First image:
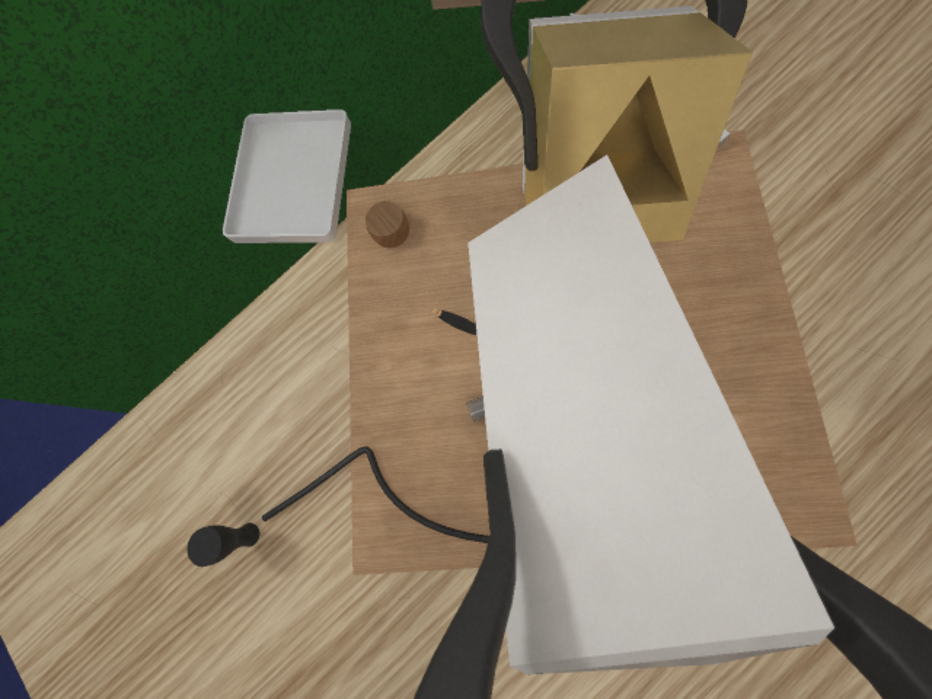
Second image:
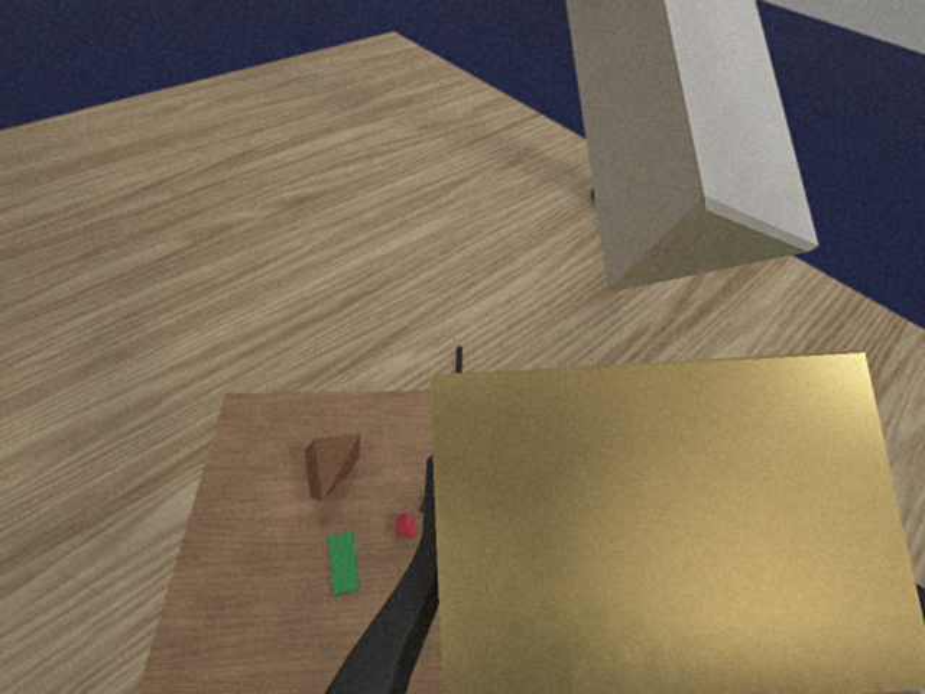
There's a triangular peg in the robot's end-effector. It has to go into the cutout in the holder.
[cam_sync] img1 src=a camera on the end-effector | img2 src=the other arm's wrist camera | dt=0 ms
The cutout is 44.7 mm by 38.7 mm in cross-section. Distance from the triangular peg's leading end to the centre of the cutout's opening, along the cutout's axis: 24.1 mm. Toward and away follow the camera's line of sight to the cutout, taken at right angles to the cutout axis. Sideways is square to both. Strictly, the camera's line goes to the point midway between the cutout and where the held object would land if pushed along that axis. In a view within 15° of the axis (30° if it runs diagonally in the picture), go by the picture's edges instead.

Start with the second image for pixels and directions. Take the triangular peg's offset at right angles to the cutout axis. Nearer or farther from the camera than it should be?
farther

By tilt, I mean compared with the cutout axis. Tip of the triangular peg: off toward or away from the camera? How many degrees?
Toward, 2°

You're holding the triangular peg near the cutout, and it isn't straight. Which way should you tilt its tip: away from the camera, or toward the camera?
away

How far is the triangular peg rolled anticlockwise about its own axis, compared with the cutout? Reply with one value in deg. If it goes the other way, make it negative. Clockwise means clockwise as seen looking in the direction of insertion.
-27

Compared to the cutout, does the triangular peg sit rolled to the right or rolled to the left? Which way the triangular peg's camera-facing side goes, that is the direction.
left
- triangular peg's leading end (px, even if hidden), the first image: (553, 228)
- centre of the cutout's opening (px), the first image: (628, 168)
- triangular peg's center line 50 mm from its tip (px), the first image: (596, 379)
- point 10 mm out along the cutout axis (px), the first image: (637, 185)
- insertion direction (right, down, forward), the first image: [-0.05, -0.76, 0.64]
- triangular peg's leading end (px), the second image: (705, 256)
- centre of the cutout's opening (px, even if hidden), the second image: (584, 385)
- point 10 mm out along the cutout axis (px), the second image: (578, 331)
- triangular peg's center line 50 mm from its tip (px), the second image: (663, 45)
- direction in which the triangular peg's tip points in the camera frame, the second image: [0.07, 0.97, -0.22]
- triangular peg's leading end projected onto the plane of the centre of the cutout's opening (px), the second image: (724, 378)
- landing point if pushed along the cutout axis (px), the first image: (539, 182)
